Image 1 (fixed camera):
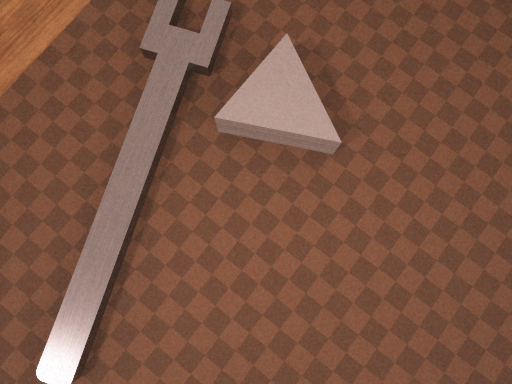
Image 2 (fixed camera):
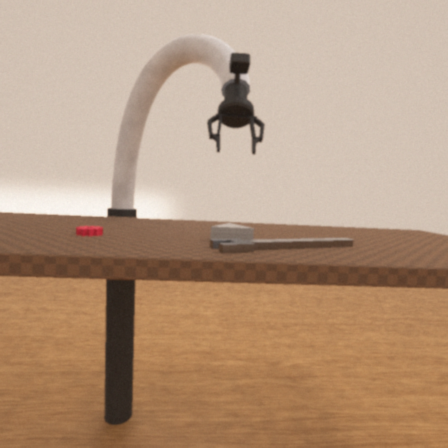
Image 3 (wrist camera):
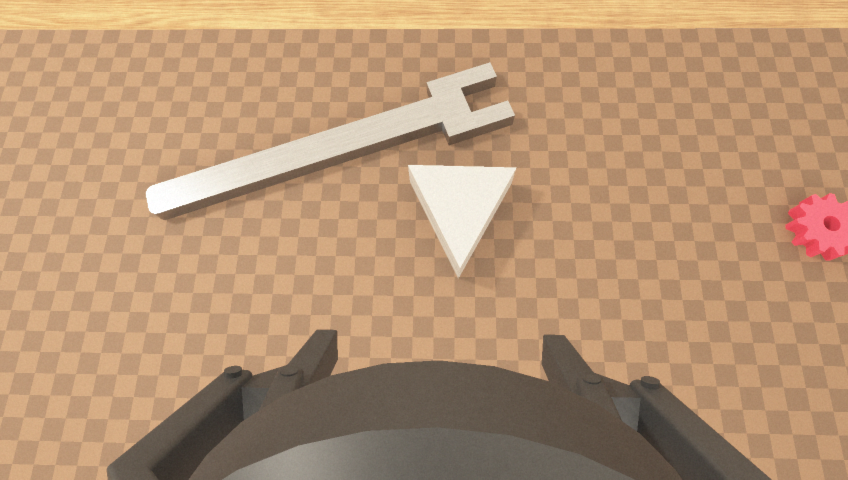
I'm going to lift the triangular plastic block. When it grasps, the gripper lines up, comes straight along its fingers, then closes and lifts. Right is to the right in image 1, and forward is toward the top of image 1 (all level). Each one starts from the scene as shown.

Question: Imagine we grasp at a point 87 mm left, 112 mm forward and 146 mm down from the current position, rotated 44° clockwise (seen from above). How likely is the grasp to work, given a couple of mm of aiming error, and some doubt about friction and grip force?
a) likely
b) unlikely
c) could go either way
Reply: b

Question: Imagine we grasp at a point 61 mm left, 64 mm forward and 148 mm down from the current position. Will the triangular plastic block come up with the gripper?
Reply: No.

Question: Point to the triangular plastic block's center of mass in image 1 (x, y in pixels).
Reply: [279, 105]
